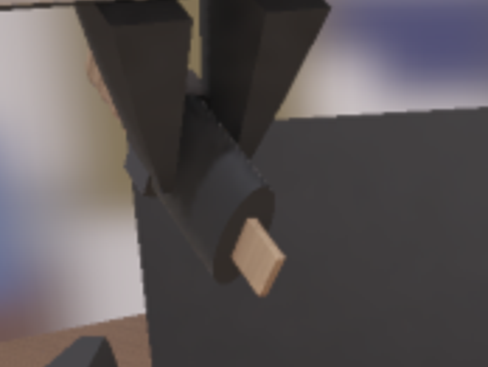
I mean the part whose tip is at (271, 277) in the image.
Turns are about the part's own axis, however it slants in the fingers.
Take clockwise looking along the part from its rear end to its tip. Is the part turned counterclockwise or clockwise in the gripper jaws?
counterclockwise
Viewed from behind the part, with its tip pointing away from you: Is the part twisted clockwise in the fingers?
no
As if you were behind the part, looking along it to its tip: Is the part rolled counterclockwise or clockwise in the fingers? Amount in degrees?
counterclockwise, 16°
